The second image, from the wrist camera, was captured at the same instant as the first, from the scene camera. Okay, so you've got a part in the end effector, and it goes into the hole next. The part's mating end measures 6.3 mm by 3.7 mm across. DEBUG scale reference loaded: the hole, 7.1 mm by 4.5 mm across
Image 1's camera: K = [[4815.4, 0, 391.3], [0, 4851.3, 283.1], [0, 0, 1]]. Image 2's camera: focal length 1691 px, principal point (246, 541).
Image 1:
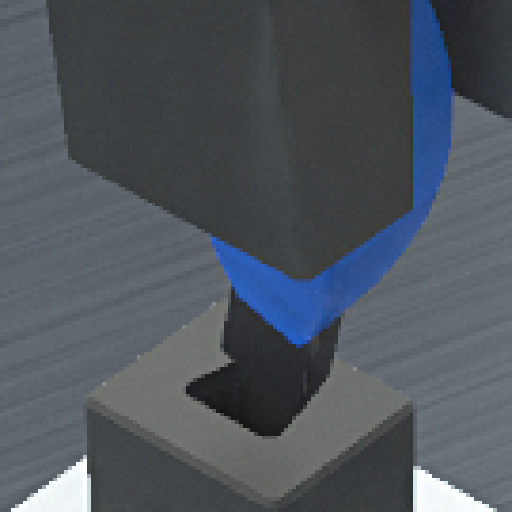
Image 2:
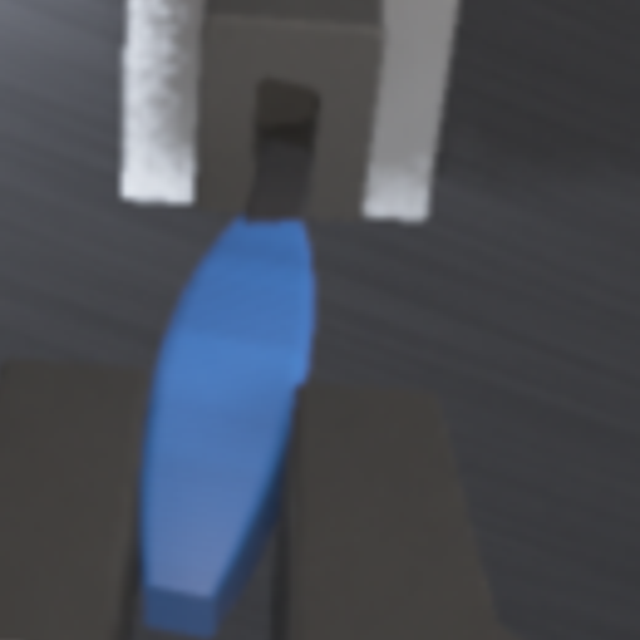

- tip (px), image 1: (278, 364)
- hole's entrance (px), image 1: (250, 397)
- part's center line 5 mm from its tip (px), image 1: (288, 315)
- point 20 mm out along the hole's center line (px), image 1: (243, 114)
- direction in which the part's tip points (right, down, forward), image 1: [-0.14, 0.56, 0.82]
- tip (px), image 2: (287, 172)
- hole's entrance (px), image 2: (285, 125)
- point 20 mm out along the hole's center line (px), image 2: (280, 277)
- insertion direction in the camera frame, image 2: [0.03, -0.66, 0.75]
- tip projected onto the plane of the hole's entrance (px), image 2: (288, 150)
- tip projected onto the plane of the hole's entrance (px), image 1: (279, 407)
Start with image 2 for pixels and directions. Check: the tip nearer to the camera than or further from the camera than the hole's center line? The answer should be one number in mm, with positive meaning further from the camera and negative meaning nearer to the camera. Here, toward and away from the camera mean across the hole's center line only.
1.9
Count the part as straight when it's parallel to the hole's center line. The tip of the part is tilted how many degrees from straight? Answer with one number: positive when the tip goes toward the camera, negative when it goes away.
+17°
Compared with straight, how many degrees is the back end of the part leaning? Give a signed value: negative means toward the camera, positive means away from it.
+17°
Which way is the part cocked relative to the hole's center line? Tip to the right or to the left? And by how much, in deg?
right, 9 degrees
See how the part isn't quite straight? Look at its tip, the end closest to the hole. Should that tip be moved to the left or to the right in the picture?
Left
